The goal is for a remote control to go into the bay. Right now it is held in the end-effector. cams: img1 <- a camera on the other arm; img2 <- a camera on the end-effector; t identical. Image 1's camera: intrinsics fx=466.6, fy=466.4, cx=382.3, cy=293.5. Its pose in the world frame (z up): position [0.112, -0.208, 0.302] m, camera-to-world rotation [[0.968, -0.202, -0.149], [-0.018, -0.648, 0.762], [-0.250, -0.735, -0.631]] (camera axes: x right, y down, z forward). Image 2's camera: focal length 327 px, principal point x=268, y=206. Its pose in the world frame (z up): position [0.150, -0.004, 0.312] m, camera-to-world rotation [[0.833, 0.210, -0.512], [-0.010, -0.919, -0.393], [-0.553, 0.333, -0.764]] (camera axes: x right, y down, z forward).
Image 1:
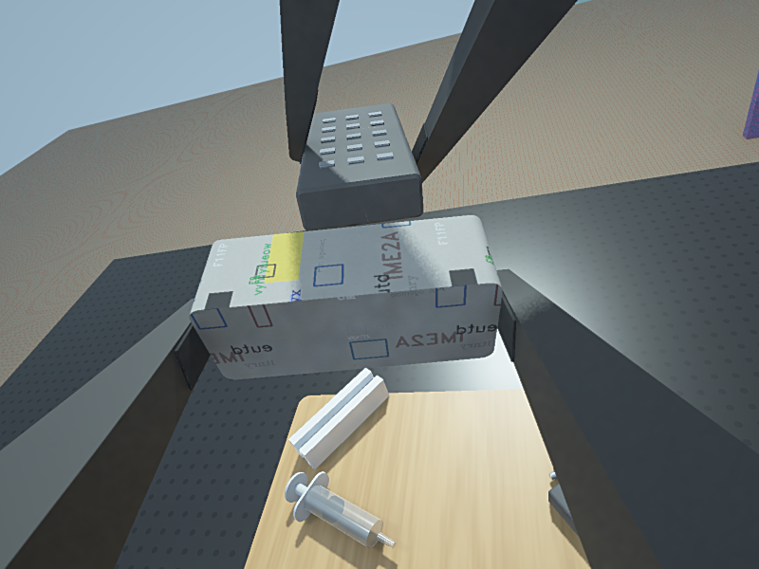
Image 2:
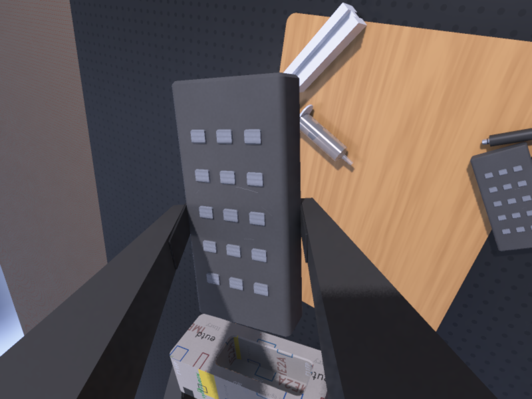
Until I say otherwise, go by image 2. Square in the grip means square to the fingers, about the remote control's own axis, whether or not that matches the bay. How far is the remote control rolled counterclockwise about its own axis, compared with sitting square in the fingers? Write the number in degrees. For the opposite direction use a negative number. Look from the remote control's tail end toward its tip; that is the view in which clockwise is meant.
-24.7
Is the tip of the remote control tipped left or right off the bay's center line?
left
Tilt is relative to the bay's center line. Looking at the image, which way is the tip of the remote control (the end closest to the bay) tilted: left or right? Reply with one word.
left
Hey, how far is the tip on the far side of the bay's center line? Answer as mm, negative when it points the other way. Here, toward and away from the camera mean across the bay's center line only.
1
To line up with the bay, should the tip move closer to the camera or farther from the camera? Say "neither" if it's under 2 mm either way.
neither
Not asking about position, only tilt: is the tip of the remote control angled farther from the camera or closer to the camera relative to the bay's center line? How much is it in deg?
closer, 9.9°
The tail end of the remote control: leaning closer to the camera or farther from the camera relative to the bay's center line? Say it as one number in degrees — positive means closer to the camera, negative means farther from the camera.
-9.9
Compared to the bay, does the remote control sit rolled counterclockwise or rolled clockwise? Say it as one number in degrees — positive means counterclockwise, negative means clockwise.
-0.4
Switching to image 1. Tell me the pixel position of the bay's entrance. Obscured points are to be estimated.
x=374, y=262
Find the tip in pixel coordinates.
x=361, y=204
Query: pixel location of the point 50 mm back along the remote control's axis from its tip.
x=355, y=148
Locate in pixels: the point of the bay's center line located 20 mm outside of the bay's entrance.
x=372, y=215
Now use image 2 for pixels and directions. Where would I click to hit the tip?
x=250, y=314
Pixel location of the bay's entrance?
x=263, y=362
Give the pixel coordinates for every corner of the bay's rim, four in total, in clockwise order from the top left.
x=231, y=334, x=313, y=362, x=301, y=396, x=213, y=362
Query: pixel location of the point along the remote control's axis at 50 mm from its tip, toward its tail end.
x=240, y=181
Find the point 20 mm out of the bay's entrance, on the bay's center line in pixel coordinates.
x=259, y=327
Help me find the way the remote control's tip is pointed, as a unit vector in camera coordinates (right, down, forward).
[0.04, 0.95, 0.31]
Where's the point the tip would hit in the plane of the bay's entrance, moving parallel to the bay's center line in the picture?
x=255, y=360
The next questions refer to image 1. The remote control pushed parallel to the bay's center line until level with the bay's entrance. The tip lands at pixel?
x=362, y=263
